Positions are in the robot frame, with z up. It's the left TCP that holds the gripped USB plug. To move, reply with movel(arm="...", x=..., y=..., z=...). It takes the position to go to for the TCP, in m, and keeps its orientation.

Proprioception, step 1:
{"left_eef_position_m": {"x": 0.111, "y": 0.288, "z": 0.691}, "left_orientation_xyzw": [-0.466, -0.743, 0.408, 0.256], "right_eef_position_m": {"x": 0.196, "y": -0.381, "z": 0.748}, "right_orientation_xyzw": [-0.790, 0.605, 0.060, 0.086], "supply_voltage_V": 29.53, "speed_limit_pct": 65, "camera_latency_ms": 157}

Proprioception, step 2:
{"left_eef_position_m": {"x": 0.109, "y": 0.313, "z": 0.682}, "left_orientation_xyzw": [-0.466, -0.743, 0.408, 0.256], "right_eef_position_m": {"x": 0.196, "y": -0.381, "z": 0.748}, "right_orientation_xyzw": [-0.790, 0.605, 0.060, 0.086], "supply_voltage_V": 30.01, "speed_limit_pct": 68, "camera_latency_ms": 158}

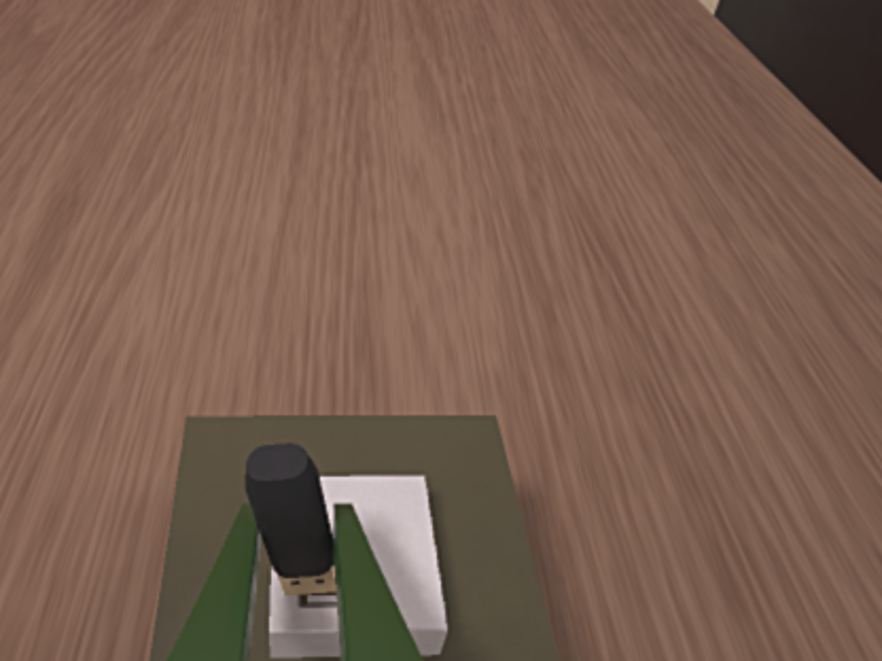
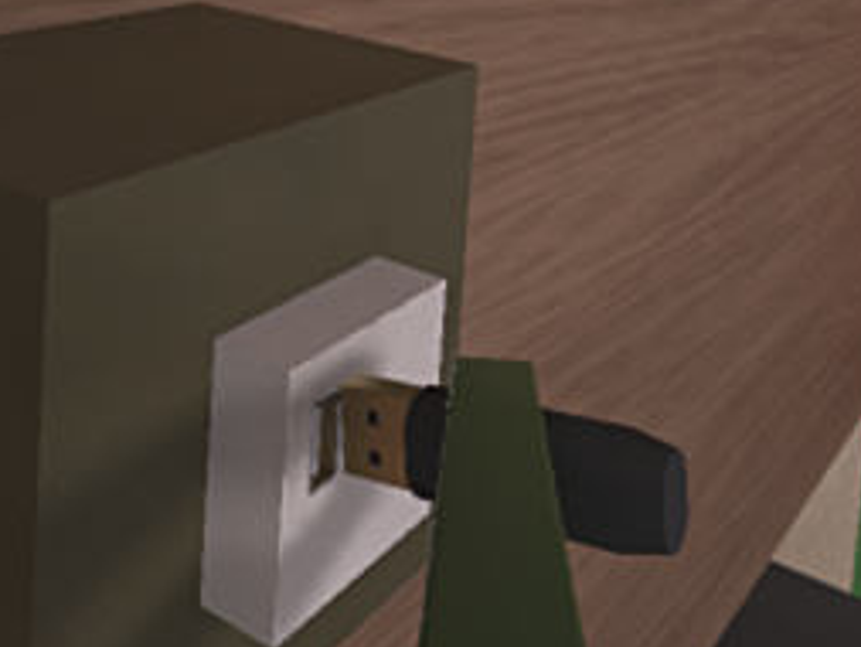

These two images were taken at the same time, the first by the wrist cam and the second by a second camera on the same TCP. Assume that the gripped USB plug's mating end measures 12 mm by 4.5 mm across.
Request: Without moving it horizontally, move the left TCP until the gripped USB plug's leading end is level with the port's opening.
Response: movel(arm="left", x=0.109, y=0.313, z=0.678)
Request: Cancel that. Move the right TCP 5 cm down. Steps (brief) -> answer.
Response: Now at {"x": 0.196, "y": -0.381, "z": 0.748}
Move by {"x": 0.000, "y": 0.000, "z": -0.050}
x: 0.196 + 0.000 = 0.196
y: -0.381 + 0.000 = -0.381
z: 0.748 - 0.050 = 0.698
So: movel(arm="right", x=0.196, y=-0.381, z=0.698)
